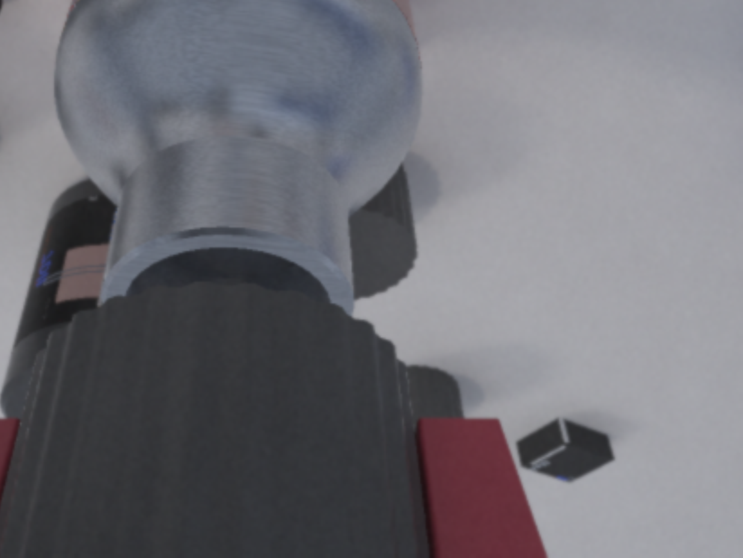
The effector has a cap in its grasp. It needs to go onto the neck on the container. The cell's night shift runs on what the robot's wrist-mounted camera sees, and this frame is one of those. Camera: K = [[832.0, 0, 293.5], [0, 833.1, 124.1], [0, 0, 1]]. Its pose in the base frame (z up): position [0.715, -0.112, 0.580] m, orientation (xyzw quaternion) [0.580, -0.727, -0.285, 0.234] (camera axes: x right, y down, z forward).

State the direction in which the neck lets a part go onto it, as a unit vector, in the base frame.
[0.00, 0.00, -1.00]
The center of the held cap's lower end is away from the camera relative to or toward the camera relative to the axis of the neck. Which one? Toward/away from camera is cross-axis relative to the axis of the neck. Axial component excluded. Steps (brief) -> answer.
Leading end at (222, 392), neck at (228, 312)
Gap along the axis ≈ 20.9 mm
Pushed straight on, it lands at (231, 246)
Its miss has a component of 66.0 px toward the camera
Scale that way ≈ 4.35 px/mm
Offset = 66.0 / 4.35 = 15.2 mm
So: Toward
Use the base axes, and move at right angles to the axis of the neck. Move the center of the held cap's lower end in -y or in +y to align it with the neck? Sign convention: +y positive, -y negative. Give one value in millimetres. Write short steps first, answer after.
Move right ≈ 0.1 mm, along [-0.30, -0.95, 0.00]
Move away from the camera ≈ 15.2 mm, along [-0.95, 0.30, 0.00]
y: 0.1 × -0.95 + 15.2 × 0.3 = 4.5 mm
So: 4.5
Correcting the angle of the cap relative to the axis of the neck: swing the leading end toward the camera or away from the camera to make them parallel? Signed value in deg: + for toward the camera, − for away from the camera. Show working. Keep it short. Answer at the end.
Leading end at (222, 392)
10 mm back along its center line: (217, 480)
If it were straight, that would be at (217, 480)
The difference has a component of 0.0 px toward the camera
At about 4.16 px/mm, that's 0.0 / 4.16 = 0.0 mm
Its tail end leans asin(0.0 / 10) = 0° that way
So: 0
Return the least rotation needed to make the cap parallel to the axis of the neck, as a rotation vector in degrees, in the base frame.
[0, 0, 0]
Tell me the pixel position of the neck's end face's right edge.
(348, 317)
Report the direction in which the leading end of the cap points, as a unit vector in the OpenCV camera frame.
[-0.01, -0.69, 0.73]
